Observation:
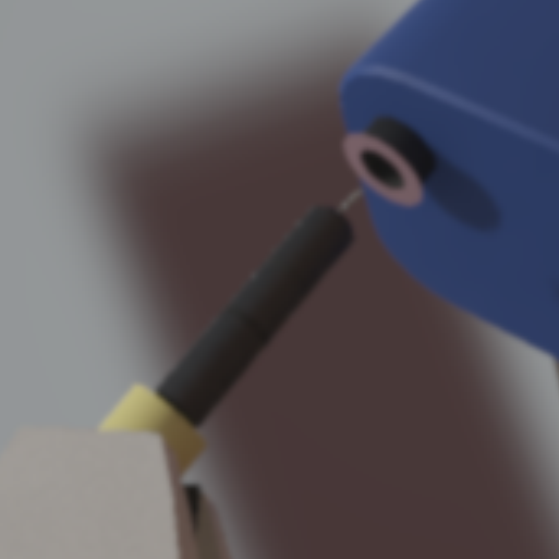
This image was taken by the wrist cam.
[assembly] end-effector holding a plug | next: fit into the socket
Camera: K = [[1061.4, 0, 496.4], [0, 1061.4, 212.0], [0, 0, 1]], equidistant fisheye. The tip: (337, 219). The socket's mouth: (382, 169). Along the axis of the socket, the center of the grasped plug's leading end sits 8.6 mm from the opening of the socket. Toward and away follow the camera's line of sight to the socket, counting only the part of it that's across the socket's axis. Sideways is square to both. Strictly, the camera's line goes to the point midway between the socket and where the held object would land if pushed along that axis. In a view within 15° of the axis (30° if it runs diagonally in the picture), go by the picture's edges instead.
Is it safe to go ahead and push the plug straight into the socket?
Yes. It's lined up and straight, so guide it straight in.

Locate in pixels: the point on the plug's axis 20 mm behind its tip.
(228, 347)

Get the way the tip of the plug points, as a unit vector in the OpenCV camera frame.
[0.55, -0.70, 0.46]

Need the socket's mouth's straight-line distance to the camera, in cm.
12.7 cm

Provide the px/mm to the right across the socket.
8.3

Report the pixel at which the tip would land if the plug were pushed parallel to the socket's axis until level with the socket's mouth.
(381, 169)

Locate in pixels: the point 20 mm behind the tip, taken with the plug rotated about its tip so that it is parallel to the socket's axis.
(227, 346)
